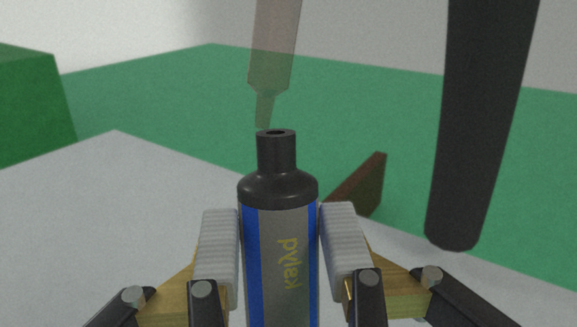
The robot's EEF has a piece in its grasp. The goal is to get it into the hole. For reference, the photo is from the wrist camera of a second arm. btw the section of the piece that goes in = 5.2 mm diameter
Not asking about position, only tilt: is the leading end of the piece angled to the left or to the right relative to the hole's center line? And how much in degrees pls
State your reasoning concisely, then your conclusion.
Leading end at [261, 126]
30 mm back along its center line: [277, 15]
If it were straight, that would be at [256, 14]
The difference has a component of 20.7 px to the right
At about 3.87 px/mm, that's 20.7 / 3.87 = 5.3 mm
Its tail end leans asin(5.3 / 30) = 10° that way, so its leading end points to the left
So: left, 10 degrees
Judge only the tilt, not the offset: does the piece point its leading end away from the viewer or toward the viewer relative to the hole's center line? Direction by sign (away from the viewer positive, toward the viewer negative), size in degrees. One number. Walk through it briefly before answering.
If it were straight, the piece would be seen about 79° from end-on
It's seen about 71° from end-on
Its tail end leans 79 - 71 = 8° toward the viewer, so its leading end points away from the viewer
So: 8
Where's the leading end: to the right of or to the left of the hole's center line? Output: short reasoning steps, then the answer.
Leading end at [261, 126], hole at [275, 132]
Gap along the axis ≈ 1.4 mm
Pushed straight in, it lands at [262, 131]
Its miss has a component of 13.4 px to the left
Scale that way ≈ 3.52 px/mm
Offset = 13.4 / 3.52 = 3.8 mm
So: left
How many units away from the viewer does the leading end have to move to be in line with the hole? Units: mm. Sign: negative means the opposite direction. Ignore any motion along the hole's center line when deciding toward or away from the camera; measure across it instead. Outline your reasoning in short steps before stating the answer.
Leading end at [261, 126], hole at [275, 132]
Gap along the axis ≈ 1.4 mm
Pushed straight in, it lands at [262, 131]
Its miss has a component of 1.5 px away from the viewer
Scale that way ≈ 0.74 px/mm
Offset = 1.5 / 0.74 = 2.0 mm
So: -2.0
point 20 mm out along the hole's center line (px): [272, 59]
